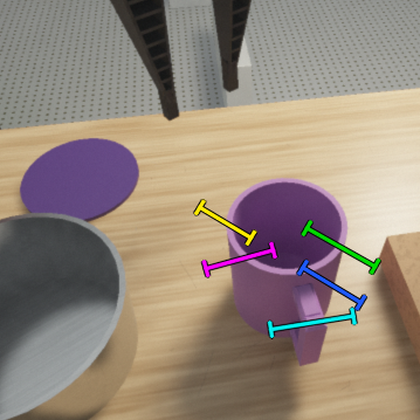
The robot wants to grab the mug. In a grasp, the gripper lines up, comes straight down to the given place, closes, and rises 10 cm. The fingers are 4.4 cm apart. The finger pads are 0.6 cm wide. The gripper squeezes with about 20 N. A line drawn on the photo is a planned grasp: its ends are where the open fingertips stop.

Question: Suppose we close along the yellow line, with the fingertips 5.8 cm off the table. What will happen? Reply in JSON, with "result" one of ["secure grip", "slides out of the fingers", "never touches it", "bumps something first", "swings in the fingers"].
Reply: {"result": "secure grip"}
